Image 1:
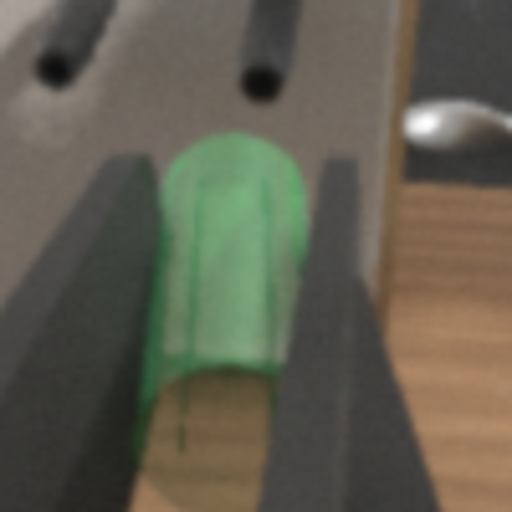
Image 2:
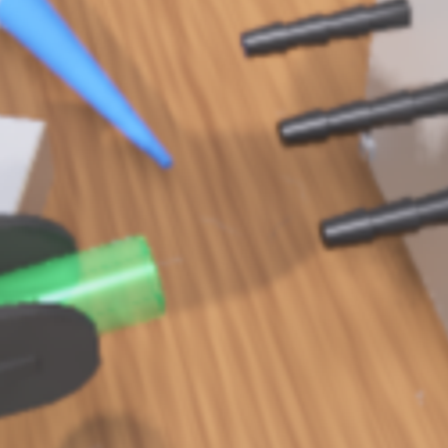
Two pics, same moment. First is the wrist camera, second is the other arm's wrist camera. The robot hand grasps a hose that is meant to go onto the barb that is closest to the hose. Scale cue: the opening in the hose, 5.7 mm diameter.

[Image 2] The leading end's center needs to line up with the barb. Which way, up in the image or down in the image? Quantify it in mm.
Down, 0.1 mm
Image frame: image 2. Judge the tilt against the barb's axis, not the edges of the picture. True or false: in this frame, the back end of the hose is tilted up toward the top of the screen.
False
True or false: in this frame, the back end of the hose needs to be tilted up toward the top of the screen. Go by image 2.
True
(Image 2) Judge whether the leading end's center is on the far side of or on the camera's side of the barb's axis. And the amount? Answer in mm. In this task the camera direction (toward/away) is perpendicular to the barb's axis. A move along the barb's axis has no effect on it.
Far side, 0.9 mm
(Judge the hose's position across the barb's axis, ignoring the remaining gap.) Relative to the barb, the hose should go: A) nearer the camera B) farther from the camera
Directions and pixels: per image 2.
A
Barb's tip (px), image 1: (261, 84)
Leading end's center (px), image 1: (233, 198)
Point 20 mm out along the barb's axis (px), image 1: (244, 174)
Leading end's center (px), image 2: (152, 275)
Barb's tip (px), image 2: (323, 235)
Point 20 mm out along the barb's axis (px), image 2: (176, 270)
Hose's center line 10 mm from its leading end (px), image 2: (78, 297)
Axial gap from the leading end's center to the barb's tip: 23.1 mm
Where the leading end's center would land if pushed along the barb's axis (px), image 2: (321, 235)
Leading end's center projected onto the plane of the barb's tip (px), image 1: (254, 91)
